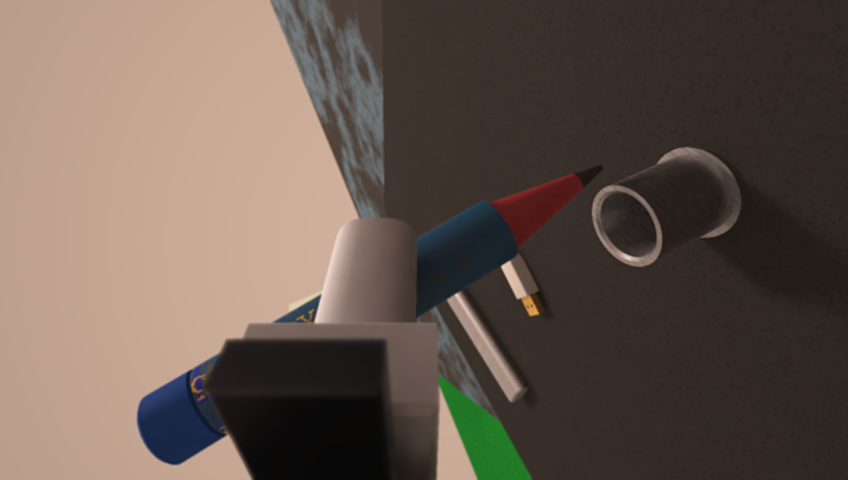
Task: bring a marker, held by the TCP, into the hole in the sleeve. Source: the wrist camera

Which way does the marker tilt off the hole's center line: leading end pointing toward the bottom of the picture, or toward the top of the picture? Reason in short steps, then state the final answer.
Leading end at [600, 167]
50 mm back along its center line: [455, 254]
If it were straight, that would be at [450, 231]
The difference has a component of 21.9 px toward the bottom of the picture
At about 3.82 px/mm, that's 21.9 / 3.82 = 5.7 mm
Its back end leans asin(5.7 / 50) = 7° that way, so its leading end points toward the top of the picture
Final answer: Up
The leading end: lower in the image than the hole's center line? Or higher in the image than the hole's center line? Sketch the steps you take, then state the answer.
Leading end at [600, 167], hole at [624, 226]
Gap along the axis ≈ 0.3 mm
Pushed straight in, it lands at [601, 167]
Its miss has a component of 63.3 px toward the top of the picture
Scale that way ≈ 3.47 px/mm
Offset = 63.3 / 3.47 = 18.2 mm
Final answer: Higher
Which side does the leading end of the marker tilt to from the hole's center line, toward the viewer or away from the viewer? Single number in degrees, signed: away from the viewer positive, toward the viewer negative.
-7
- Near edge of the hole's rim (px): [649, 218]
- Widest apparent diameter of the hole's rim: 71 px
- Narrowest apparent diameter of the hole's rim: 48 px
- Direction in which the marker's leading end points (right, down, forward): [0.85, -0.50, 0.17]
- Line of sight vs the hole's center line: 51°
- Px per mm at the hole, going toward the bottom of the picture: 3.5
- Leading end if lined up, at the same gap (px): [623, 226]
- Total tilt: 10°
